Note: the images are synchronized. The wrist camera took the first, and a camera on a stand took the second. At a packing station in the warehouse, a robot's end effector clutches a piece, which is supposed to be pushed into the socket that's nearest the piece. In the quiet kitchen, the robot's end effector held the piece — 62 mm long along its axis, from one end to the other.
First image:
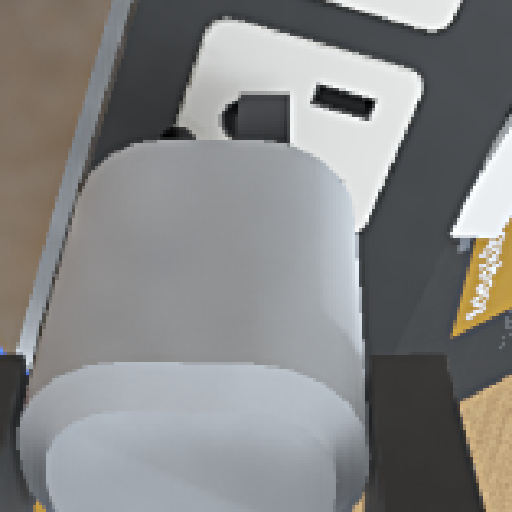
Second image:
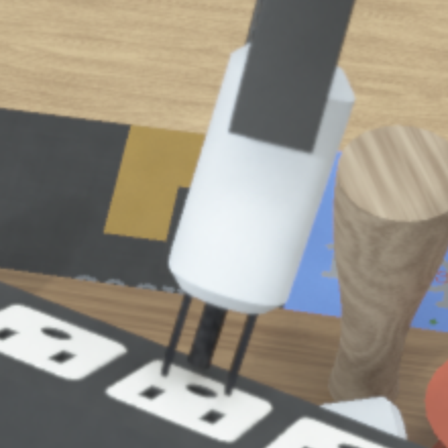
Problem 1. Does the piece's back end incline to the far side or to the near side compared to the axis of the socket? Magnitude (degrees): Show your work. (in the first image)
Leading end at [224, 141]
50 mm back along its center line: [198, 399]
If it were straight, that would be at [214, 408]
The difference has a component of 8.9 px to the near side
At about 7.76 px/mm, that's 8.9 / 7.76 = 1.1 mm
Its back end leans asin(1.1 / 50) = 1° that way, so its leading end points to the far side
Answer: 1° to the near side
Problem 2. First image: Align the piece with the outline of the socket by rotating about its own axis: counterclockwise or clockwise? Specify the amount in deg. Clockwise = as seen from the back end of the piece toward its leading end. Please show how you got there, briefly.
Across its leading end, its midline runs from [160, 140] to [289, 141]
Matched to the socket, that would run from [162, 123] to [286, 158]
So it's rolled about 18° counterclockwise
Answer: 18° clockwise
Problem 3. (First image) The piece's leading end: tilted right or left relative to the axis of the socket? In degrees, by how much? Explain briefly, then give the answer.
Leading end at [224, 141]
50 mm back along its center line: [198, 399]
If it were straight, that would be at [214, 408]
The difference has a component of 16.0 px left
At about 10.49 px/mm, that's 16.0 / 10.49 = 1.5 mm
Its back end leans asin(1.5 / 50) = 2° that way, so its leading end points right
Answer: 2° right
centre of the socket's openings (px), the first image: [289, 133]
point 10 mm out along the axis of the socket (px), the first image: [291, 174]
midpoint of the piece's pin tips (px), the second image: [196, 374]
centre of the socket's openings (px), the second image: [191, 398]
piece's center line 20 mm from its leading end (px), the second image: [227, 277]
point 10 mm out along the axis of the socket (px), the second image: [205, 350]
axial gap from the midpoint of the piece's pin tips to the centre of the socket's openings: 2.1 mm
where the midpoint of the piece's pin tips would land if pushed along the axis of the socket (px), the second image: [193, 384]
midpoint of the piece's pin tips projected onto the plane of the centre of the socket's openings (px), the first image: [224, 132]
